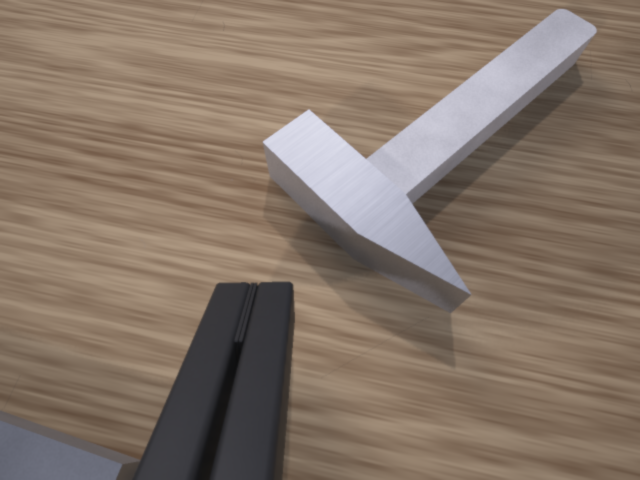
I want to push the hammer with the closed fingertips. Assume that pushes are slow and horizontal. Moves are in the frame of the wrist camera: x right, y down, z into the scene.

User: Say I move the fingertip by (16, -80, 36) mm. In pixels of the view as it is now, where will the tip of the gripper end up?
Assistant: (304, 114)

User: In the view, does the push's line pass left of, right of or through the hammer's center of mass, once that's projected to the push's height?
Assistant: Left of it

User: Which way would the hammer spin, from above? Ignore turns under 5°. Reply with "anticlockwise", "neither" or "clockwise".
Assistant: clockwise

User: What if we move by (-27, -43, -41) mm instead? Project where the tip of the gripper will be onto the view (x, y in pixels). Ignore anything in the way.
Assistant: (131, 166)

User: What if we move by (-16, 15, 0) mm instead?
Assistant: (211, 345)

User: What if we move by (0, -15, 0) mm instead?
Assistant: (256, 262)

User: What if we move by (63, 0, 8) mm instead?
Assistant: (423, 300)
